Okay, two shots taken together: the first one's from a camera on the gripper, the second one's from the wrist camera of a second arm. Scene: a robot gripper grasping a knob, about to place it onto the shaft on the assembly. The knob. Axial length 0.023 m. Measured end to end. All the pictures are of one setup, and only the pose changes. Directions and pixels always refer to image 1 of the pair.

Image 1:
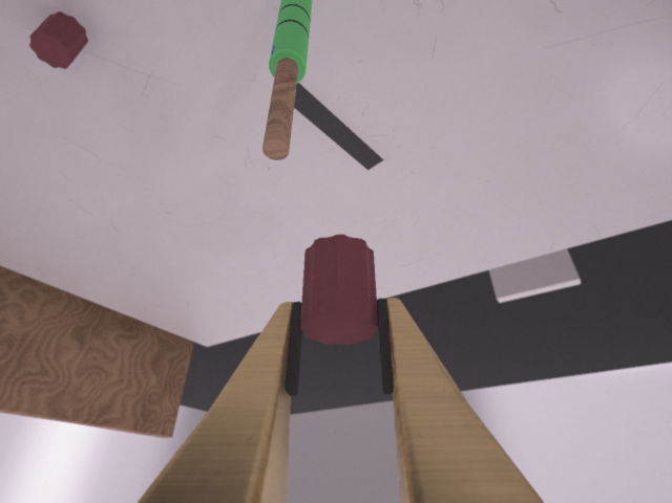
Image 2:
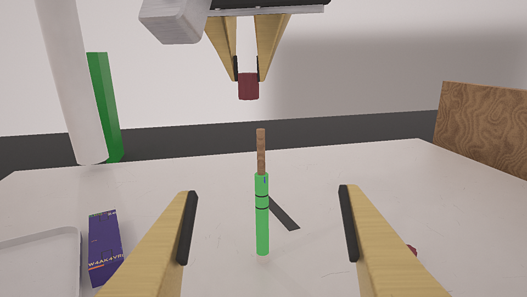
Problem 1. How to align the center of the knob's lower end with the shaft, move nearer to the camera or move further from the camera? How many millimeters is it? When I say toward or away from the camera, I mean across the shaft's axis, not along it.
nearer, 16 mm
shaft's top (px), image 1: [275, 150]
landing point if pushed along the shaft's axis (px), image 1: [339, 193]
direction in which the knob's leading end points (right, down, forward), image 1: [0.00, -0.82, 0.57]
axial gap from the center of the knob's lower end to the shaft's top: 24 mm

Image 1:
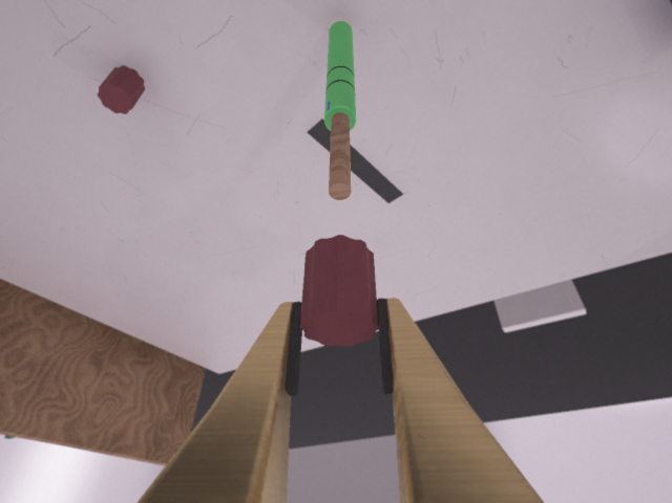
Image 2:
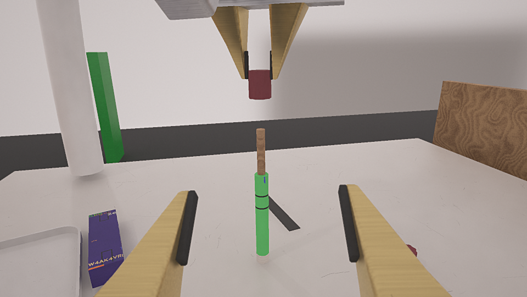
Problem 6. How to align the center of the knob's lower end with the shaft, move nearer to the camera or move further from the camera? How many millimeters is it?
0 mm
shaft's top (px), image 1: [339, 191]
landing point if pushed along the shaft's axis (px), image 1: [340, 191]
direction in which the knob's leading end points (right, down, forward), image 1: [0.01, -0.78, 0.63]
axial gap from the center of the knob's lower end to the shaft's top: 28 mm
